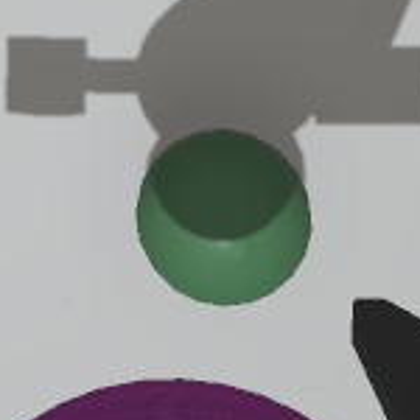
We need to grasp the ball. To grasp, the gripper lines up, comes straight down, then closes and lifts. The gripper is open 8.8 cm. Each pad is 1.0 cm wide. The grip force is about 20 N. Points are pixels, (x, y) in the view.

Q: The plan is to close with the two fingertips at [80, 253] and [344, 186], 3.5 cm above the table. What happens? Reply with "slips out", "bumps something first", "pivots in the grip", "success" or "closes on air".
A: success
